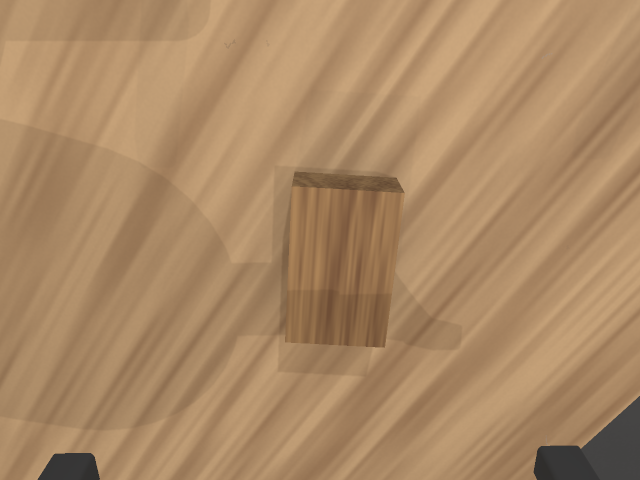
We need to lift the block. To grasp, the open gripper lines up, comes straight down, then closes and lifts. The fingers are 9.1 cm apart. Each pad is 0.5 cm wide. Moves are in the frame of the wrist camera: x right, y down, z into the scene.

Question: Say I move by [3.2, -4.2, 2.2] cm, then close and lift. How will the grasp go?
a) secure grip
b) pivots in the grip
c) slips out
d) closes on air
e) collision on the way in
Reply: a

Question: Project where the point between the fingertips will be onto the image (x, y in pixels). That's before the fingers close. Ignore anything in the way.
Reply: [444, 259]

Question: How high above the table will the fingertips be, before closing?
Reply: 0.4 cm

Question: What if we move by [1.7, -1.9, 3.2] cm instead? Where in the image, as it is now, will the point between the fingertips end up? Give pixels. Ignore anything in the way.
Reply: [378, 340]

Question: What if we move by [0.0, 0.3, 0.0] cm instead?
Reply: [315, 475]

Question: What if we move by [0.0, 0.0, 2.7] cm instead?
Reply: [315, 417]

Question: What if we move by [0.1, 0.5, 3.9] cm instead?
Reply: [321, 420]

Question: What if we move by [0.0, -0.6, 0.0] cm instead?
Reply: [315, 434]

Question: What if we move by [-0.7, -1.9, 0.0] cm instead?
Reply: [283, 371]
